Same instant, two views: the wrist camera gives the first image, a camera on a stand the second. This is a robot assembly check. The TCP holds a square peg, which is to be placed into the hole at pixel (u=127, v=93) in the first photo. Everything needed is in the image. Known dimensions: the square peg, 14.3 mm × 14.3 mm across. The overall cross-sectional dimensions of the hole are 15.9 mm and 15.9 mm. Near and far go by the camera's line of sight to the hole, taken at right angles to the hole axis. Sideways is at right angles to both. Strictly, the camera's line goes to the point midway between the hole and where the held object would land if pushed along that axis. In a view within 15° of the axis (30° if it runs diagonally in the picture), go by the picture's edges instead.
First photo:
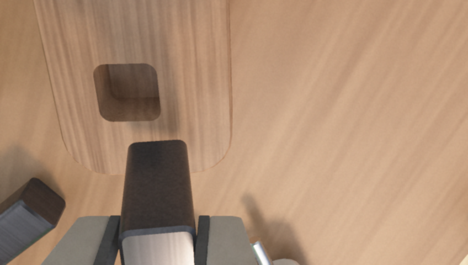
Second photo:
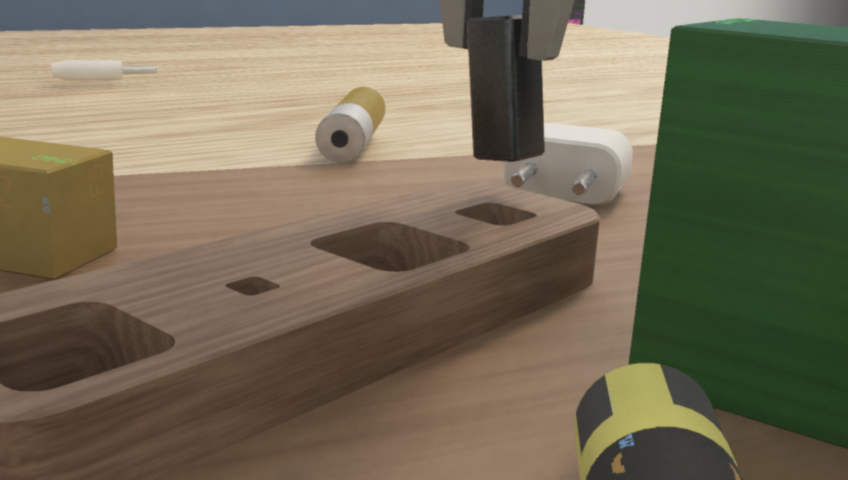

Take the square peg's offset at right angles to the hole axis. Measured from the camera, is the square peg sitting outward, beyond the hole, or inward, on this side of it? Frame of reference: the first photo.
Outward

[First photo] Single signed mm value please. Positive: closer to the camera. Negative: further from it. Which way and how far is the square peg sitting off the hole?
-10.7

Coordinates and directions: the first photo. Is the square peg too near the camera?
No

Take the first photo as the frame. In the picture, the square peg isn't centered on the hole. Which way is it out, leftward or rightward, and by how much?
Rightward, 13.0 mm

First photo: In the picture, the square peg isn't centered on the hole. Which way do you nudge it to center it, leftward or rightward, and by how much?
Leftward, 13.0 mm

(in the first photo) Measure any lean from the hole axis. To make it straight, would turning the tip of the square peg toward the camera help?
Yes

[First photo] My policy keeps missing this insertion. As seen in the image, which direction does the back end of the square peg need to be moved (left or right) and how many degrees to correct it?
Left, 7 degrees

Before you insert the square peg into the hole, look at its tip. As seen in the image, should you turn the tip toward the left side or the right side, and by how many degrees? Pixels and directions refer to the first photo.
The right side, 7 degrees

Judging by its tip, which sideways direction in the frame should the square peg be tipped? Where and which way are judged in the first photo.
Right
